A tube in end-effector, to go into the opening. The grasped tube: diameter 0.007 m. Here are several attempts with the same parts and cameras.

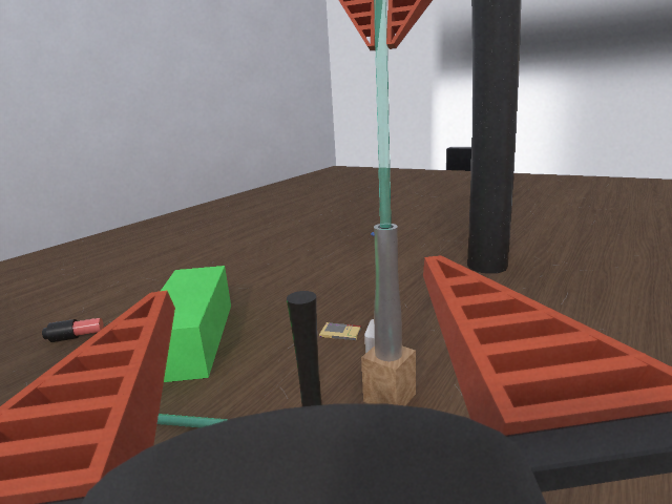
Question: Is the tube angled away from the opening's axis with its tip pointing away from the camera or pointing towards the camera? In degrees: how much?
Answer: 0°
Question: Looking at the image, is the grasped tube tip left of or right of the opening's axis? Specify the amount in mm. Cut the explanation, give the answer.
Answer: 0.0 mm

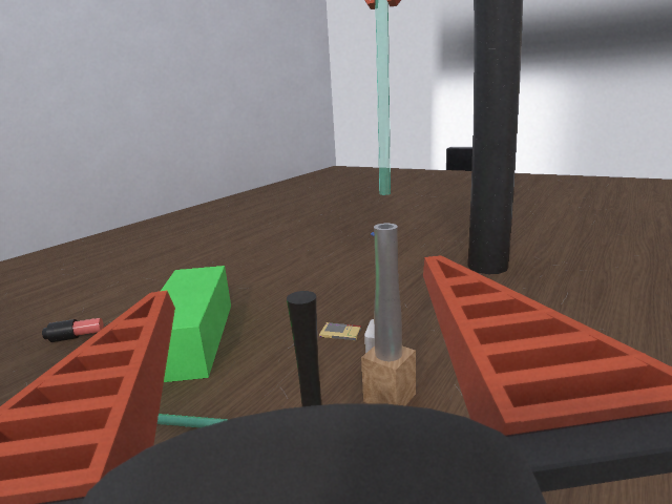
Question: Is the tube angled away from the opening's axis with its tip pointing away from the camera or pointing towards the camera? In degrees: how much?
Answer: 0°
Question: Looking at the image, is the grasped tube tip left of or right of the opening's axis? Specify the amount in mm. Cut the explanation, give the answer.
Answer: 0.1 mm right

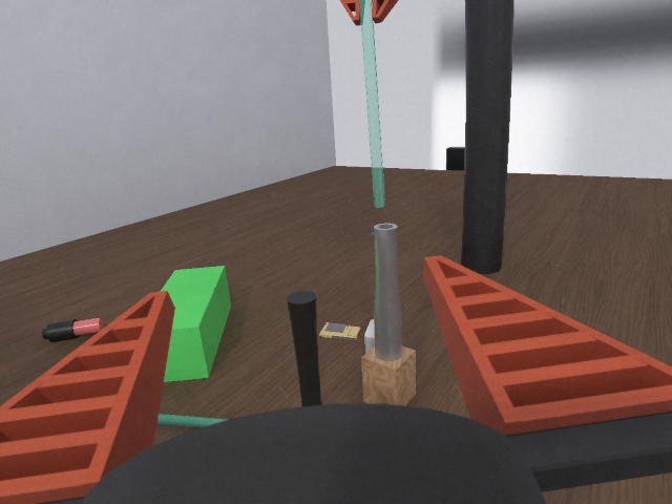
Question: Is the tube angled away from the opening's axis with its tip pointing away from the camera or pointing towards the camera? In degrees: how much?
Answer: 1° towards
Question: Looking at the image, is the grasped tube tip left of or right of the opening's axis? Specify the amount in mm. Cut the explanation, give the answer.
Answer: 3.3 mm left
